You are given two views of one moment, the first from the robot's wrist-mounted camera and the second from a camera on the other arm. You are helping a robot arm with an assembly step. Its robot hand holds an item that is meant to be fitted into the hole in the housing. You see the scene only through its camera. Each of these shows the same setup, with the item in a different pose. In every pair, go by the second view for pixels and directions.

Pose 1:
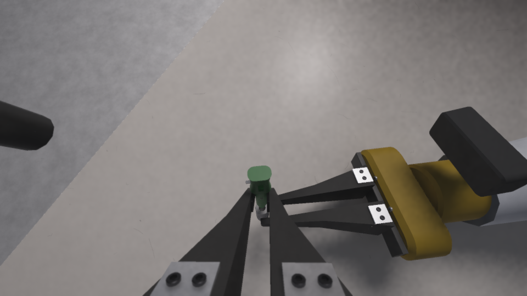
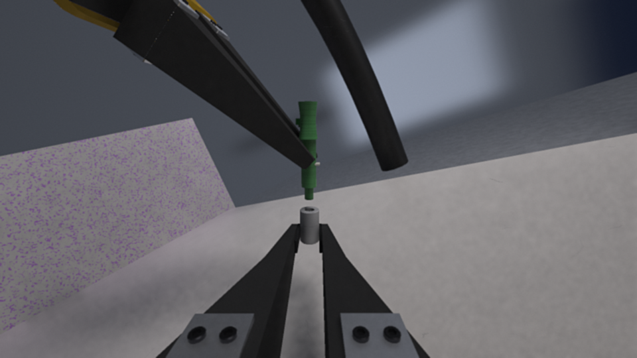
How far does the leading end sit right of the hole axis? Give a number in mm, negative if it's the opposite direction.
0

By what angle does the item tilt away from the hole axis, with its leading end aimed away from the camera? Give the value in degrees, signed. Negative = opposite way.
0

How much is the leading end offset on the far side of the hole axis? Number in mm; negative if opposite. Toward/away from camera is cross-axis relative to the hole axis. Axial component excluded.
0

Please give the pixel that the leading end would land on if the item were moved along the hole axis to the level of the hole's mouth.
(309, 209)

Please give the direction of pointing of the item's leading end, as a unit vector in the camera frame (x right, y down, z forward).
[0.00, 0.98, 0.22]

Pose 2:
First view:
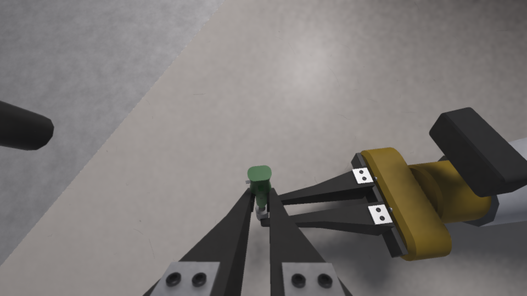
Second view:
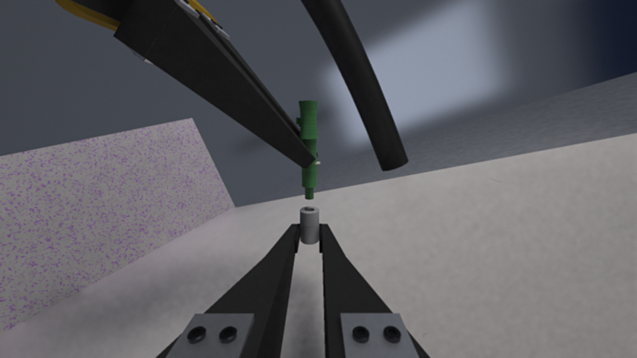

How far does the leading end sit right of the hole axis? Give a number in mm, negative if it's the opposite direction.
0

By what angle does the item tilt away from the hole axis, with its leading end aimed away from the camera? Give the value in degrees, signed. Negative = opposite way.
0

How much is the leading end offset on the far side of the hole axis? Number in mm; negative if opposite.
0

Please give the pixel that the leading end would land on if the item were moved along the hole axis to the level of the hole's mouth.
(309, 209)

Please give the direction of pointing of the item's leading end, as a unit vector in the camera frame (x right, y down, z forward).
[0.00, 0.97, 0.22]

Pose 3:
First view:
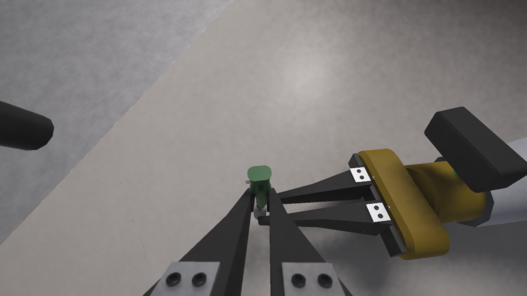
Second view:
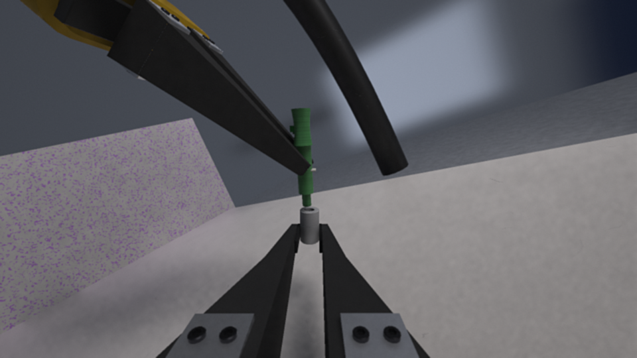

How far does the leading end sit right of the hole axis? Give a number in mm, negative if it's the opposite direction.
-2

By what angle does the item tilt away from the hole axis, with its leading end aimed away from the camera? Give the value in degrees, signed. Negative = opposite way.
-2

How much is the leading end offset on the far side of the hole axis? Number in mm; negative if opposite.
-2

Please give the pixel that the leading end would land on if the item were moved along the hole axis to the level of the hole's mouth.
(307, 210)

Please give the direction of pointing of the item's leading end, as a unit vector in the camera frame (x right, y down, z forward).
[0.05, 0.98, 0.19]

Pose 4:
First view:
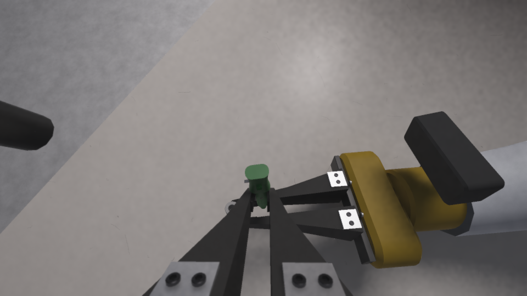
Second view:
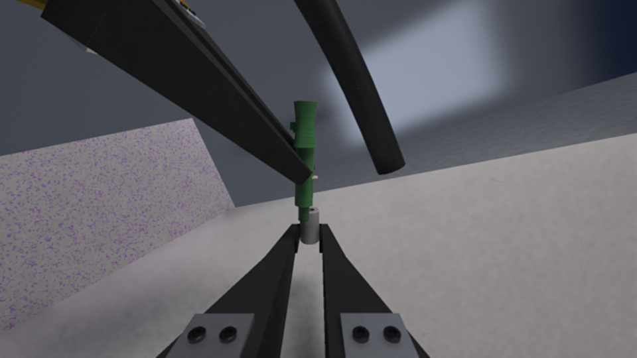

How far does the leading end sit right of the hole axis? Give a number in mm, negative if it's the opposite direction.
-4

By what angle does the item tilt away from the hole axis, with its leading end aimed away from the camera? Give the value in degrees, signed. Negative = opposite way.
-3

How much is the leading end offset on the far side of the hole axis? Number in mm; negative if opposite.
-32

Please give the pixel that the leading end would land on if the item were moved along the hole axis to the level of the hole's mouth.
(303, 228)

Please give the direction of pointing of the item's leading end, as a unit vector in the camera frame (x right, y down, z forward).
[-0.03, 0.98, 0.17]

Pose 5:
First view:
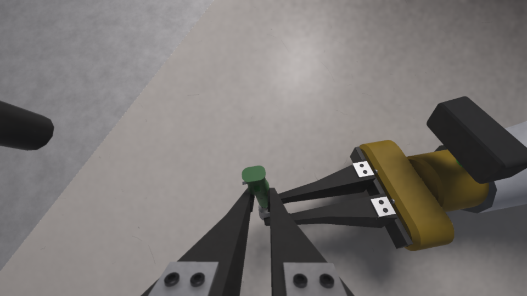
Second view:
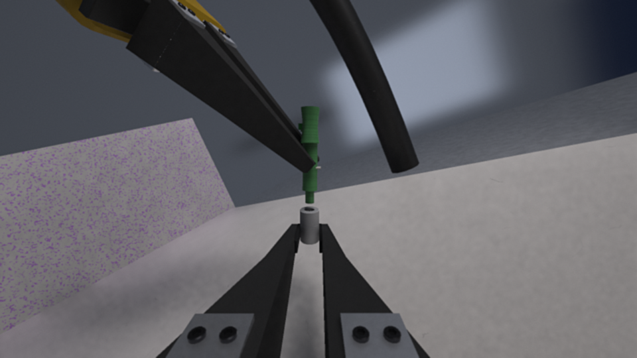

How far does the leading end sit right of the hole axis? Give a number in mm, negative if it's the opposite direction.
0

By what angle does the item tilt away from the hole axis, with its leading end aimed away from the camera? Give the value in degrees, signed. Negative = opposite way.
-7

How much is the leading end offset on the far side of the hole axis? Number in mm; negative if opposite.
0

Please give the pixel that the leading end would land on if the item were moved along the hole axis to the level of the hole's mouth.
(309, 209)

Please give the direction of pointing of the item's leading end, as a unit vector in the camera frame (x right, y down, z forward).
[-0.01, 0.99, 0.11]
